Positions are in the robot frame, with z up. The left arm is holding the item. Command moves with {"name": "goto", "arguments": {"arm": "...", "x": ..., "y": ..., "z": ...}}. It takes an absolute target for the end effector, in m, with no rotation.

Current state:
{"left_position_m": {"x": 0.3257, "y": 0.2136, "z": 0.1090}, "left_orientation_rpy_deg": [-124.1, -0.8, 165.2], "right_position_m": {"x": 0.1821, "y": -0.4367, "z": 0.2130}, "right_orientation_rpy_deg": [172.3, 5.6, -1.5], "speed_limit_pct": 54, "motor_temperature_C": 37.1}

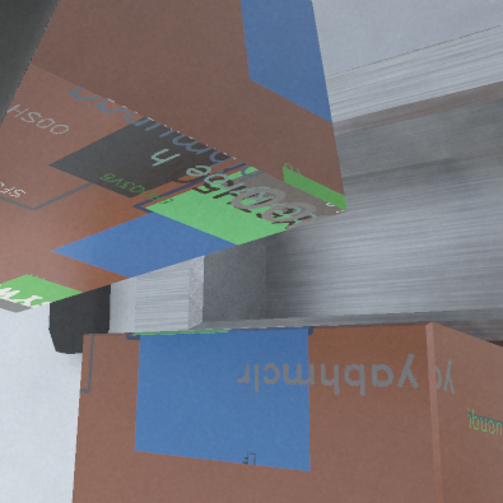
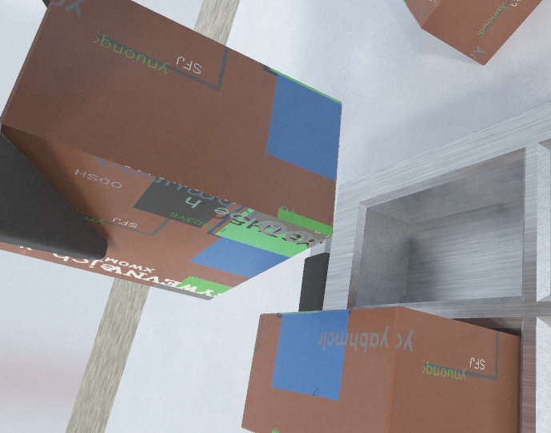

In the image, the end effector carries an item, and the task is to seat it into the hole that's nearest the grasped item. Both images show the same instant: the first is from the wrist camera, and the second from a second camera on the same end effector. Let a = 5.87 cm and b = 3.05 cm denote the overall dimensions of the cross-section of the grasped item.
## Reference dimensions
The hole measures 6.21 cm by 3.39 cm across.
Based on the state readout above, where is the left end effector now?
{"x": 0.3257, "y": 0.2136, "z": 0.1090}

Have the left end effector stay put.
{"name": "goto", "arguments": {"arm": "left", "x": 0.3257, "y": 0.2136, "z": 0.1090}}
